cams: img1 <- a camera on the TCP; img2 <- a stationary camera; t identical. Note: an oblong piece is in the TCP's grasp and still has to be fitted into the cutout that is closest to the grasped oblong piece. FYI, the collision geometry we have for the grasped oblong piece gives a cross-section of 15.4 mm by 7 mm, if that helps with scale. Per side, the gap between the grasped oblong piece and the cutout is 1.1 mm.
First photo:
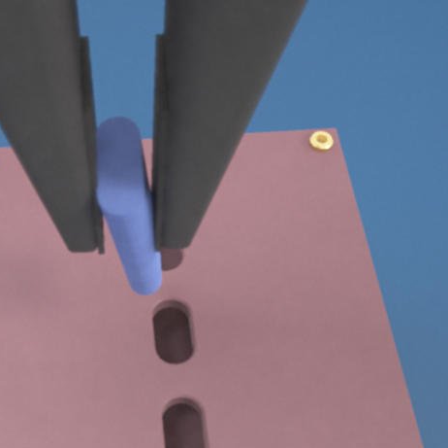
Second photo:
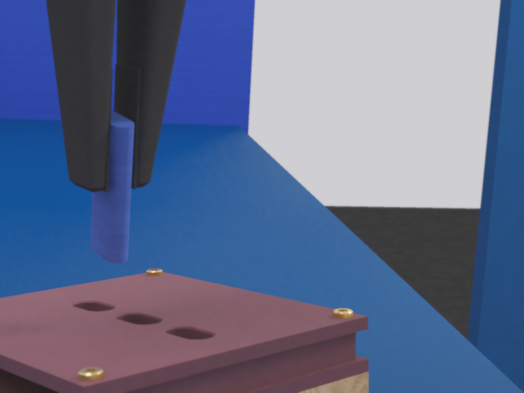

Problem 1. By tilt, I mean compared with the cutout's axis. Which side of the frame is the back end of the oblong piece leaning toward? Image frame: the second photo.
Right
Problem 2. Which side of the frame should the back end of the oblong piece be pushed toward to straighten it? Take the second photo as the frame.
Left
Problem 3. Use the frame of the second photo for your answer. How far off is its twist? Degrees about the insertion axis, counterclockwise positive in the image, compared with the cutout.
-2
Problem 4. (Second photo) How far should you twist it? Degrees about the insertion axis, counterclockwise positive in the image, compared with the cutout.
+2
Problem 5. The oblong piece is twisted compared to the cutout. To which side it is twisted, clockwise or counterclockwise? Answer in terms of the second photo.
Clockwise
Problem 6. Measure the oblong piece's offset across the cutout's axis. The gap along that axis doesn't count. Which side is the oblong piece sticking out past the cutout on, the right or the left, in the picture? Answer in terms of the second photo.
left
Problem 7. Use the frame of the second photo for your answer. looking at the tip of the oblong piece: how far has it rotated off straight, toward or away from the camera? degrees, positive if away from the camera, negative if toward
+17°
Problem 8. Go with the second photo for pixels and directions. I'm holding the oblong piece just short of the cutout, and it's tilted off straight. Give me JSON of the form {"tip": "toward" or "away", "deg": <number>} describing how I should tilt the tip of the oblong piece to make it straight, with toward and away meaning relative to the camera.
{"tip": "toward", "deg": 17}
